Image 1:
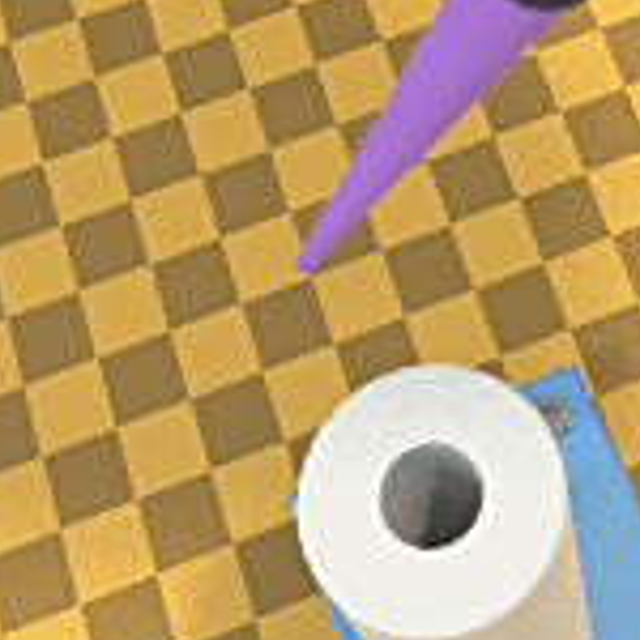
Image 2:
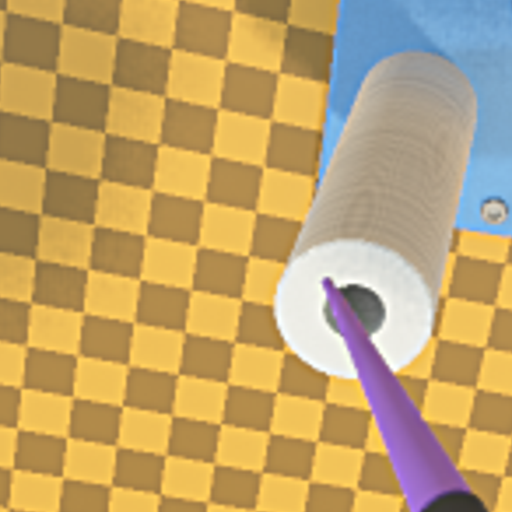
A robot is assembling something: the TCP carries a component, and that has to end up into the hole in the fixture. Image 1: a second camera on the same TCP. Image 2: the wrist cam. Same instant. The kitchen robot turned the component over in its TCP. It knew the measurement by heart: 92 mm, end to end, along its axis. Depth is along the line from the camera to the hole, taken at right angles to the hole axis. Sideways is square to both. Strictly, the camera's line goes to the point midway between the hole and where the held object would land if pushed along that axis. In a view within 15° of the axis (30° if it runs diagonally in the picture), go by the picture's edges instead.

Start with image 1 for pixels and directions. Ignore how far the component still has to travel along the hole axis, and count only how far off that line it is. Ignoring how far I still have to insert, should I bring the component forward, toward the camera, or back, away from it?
I should bring it forward.

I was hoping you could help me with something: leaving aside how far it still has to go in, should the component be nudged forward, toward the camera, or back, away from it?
forward

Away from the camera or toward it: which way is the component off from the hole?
away

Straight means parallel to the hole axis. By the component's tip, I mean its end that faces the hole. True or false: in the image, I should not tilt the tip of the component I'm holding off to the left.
True

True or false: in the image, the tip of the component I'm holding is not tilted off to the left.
False

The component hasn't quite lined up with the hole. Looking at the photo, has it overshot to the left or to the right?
It has overshot to the left.

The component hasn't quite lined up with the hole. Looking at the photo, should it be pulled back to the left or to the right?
It should be pulled back to the right.

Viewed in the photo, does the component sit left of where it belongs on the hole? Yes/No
Yes
